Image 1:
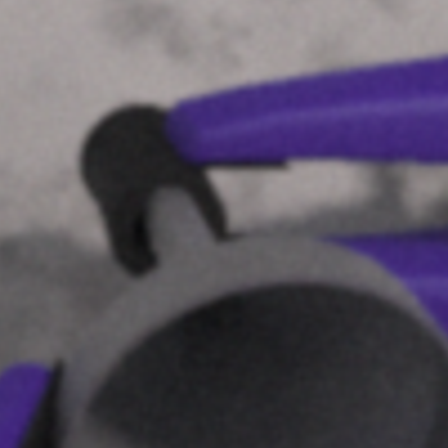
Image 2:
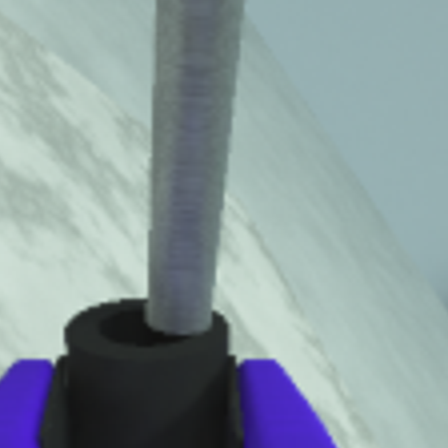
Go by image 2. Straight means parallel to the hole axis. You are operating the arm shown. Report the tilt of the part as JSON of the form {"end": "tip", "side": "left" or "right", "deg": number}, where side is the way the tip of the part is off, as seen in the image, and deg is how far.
{"end": "tip", "side": "left", "deg": 4}

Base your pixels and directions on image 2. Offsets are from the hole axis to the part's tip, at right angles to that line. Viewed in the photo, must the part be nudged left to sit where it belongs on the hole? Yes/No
Yes

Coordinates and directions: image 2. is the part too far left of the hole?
no

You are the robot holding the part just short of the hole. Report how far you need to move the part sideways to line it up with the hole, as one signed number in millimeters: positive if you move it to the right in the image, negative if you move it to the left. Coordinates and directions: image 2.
-4 mm
